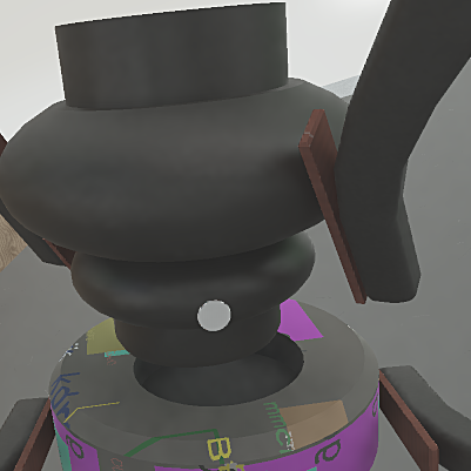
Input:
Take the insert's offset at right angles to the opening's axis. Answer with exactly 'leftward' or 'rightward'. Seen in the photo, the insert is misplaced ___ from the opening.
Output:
leftward

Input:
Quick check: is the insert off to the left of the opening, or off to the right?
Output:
It's off to the left.

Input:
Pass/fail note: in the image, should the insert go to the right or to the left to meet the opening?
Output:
To the right

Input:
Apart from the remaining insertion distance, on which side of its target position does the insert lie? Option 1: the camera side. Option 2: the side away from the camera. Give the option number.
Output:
1
